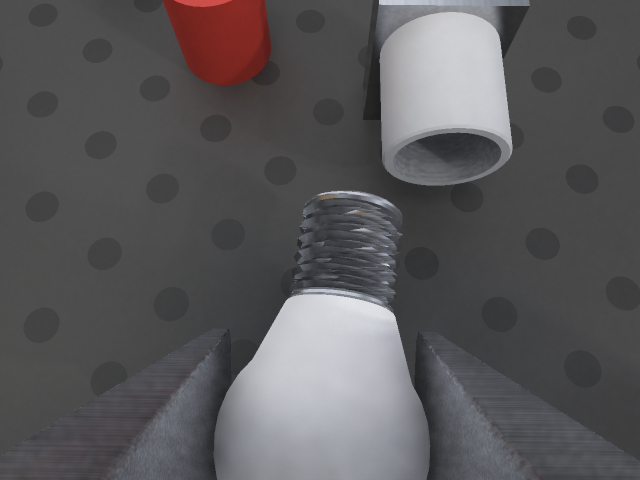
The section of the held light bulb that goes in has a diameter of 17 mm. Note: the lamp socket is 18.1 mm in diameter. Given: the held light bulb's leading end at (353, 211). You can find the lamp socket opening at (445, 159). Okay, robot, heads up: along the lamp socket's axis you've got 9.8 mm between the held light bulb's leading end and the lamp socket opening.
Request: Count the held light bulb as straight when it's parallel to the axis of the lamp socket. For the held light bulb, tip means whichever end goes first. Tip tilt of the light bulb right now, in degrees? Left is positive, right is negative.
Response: -7°
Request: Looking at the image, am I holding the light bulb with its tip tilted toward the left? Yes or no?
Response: No
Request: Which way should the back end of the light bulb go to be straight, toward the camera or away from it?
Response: Away from the camera, by 4°.
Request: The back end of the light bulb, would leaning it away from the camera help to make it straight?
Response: Yes
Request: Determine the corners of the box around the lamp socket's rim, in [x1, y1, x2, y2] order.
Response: [392, 132, 501, 182]
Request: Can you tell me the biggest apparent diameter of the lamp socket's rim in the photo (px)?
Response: 109 px
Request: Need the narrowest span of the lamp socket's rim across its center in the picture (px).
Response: 48 px
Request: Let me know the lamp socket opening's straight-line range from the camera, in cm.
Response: 9.4 cm
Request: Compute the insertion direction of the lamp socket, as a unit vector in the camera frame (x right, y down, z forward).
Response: [0.02, -0.95, 0.32]
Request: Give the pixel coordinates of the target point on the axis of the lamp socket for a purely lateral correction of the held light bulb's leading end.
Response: (449, 213)
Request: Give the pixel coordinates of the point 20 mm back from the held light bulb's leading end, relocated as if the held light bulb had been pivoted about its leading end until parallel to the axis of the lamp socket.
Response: (354, 332)
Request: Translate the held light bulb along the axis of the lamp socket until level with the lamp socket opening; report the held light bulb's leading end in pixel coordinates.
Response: (353, 158)
